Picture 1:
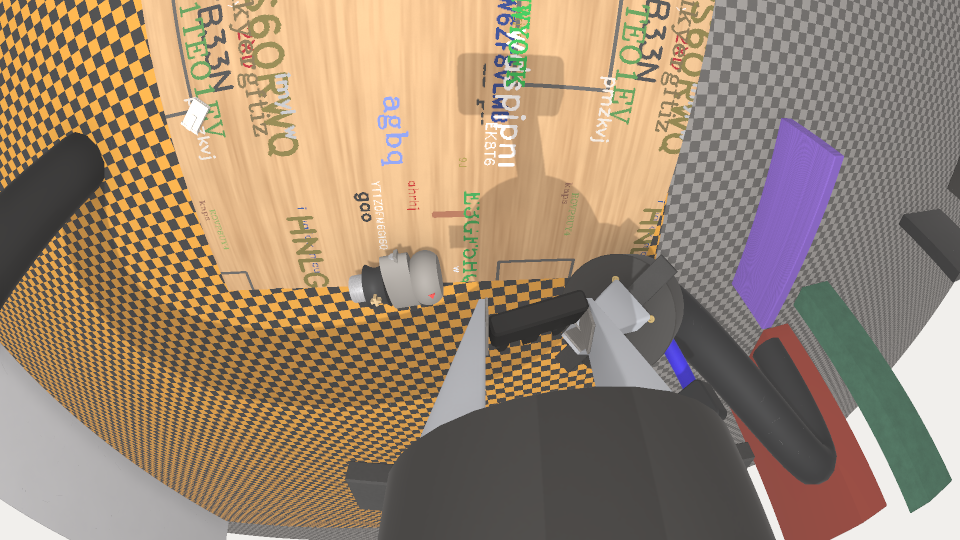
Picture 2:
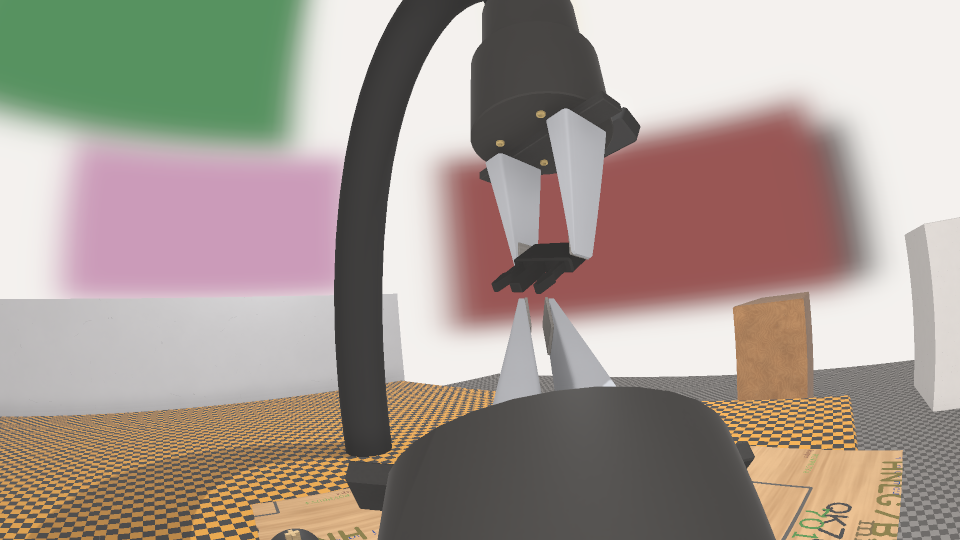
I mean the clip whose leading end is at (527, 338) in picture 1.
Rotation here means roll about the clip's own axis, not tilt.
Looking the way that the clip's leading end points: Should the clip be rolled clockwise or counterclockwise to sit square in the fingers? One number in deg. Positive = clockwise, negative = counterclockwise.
16.1
